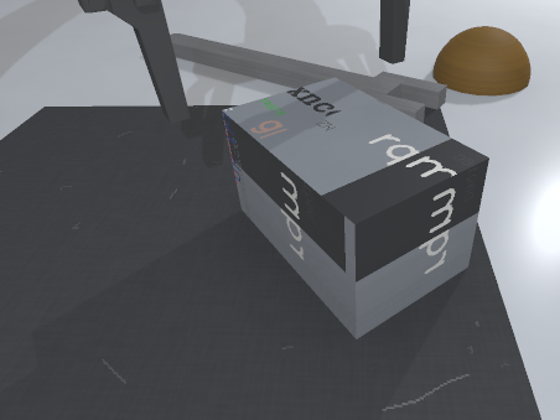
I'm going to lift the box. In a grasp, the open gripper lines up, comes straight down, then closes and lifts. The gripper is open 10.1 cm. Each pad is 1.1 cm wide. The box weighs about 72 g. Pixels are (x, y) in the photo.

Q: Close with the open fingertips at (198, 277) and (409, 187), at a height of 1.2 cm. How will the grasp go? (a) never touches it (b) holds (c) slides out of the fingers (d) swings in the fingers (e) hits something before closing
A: b
